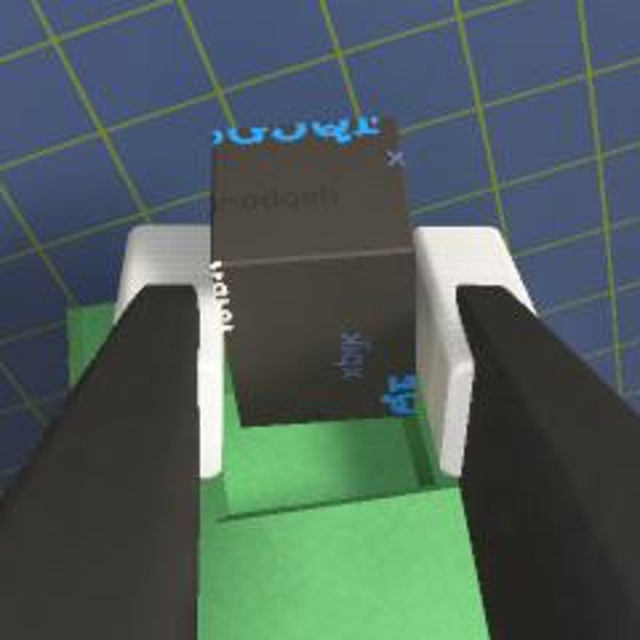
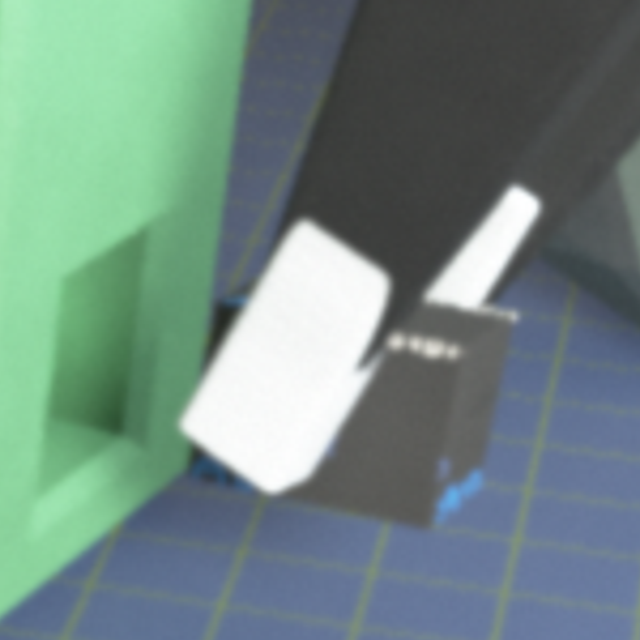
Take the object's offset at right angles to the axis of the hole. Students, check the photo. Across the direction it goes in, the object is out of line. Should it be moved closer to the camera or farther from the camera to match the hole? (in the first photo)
Farther
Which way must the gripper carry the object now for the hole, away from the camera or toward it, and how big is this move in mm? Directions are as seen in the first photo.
Away from the camera, 2.8 mm.
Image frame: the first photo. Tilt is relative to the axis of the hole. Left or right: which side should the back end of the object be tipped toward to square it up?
Right
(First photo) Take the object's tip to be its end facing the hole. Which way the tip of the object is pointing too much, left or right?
It points too much to the right.
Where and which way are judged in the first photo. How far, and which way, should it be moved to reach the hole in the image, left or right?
0.7 mm left
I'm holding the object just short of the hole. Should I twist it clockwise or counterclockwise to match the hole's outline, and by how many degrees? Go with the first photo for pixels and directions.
Counterclockwise, 7.4 degrees.
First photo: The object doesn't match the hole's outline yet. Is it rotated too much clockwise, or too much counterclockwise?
It's rotated too much clockwise.
